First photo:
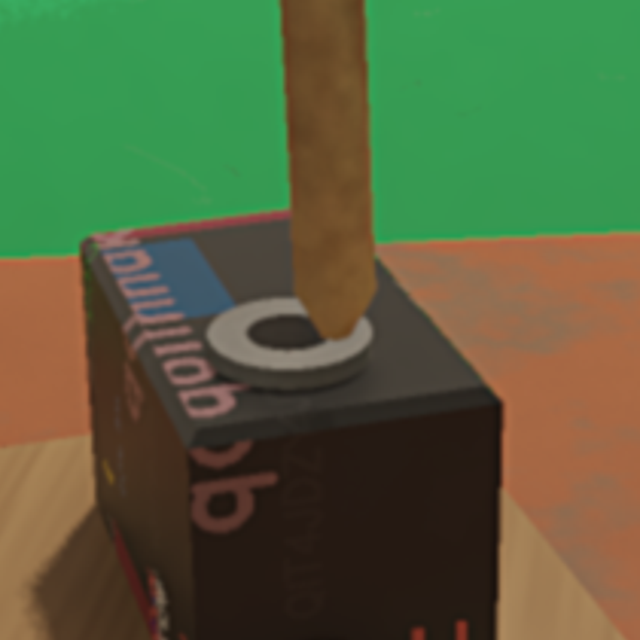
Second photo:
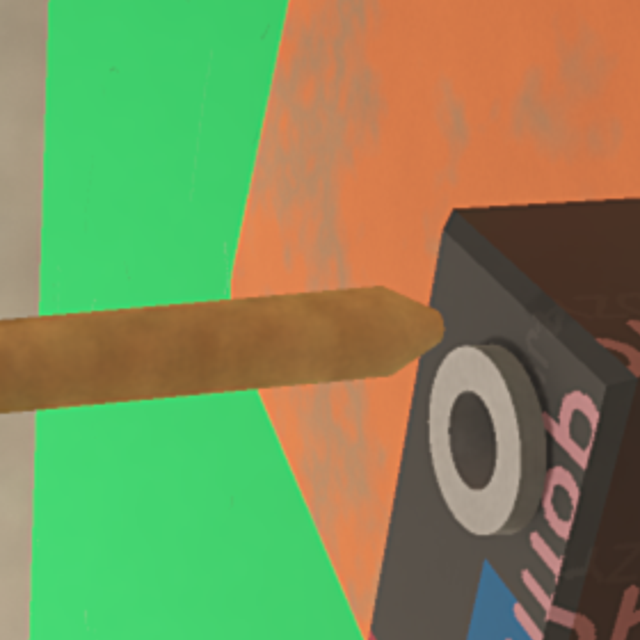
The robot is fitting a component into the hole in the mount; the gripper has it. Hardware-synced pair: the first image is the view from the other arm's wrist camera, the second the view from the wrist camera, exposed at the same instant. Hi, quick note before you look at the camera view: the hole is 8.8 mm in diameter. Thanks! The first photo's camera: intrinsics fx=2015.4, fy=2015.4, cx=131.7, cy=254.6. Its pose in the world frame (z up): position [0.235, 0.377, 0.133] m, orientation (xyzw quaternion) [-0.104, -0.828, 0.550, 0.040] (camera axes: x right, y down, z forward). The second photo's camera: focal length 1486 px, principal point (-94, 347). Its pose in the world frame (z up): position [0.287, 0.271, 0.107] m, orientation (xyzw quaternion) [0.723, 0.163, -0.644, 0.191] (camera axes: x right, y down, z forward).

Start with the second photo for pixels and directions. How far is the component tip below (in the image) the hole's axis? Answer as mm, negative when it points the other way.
-10.0
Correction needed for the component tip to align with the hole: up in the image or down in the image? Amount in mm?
down, 10.0 mm
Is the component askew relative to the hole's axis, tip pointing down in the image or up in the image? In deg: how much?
up, 1°
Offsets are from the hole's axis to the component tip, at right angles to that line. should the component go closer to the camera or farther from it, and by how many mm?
farther from the camera, 4.4 mm
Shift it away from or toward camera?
Away
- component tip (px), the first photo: (337, 334)
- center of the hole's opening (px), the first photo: (289, 332)
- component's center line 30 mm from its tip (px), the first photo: (323, 31)
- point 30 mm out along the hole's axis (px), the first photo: (283, 46)
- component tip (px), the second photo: (435, 326)
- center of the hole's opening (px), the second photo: (471, 440)
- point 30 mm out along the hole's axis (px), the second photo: (135, 465)
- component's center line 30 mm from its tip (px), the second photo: (89, 358)
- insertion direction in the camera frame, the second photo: [0.99, -0.07, 0.10]
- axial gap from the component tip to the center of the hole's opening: 4.4 mm
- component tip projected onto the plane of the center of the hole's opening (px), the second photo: (485, 323)
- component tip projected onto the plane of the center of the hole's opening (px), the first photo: (337, 375)
